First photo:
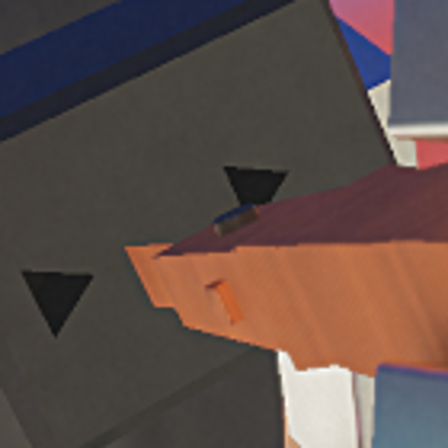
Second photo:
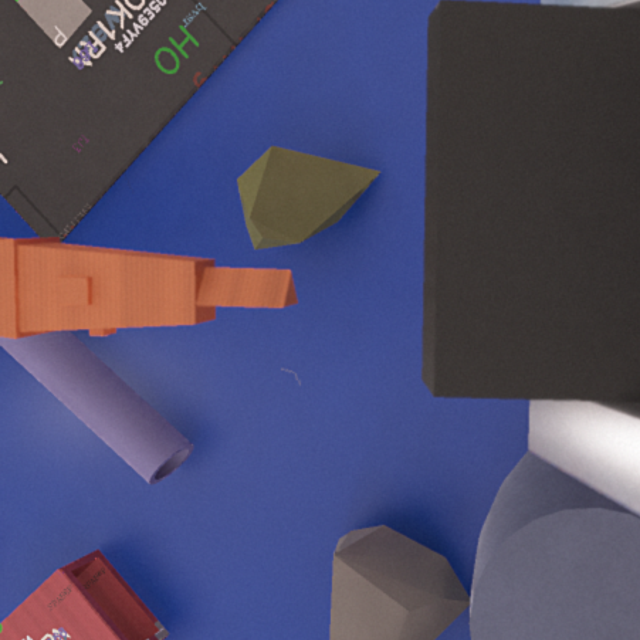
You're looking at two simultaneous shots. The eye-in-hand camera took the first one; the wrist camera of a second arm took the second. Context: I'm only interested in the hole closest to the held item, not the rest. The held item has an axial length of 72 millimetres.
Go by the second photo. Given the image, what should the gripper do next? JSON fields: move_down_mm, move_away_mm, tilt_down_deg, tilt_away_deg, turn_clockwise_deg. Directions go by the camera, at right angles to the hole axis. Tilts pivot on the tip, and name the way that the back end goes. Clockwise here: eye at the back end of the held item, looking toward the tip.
{"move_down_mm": 1.9, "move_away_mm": -1.9, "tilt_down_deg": 0, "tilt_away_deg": -3, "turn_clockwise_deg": 0}
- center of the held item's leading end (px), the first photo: [156, 268]
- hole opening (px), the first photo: [57, 294]
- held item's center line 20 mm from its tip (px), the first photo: [278, 266]
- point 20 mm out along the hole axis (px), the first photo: [163, 308]
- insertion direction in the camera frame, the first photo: [-0.60, -0.08, 0.80]
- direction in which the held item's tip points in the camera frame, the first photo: [-0.58, -0.04, 0.81]
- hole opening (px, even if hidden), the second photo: [440, 315]
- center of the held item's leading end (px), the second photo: [291, 293]
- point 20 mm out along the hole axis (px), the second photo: [260, 310]
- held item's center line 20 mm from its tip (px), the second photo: [115, 288]
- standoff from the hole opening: 17.3 mm
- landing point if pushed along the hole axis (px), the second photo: [444, 298]
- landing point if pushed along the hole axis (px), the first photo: [64, 260]
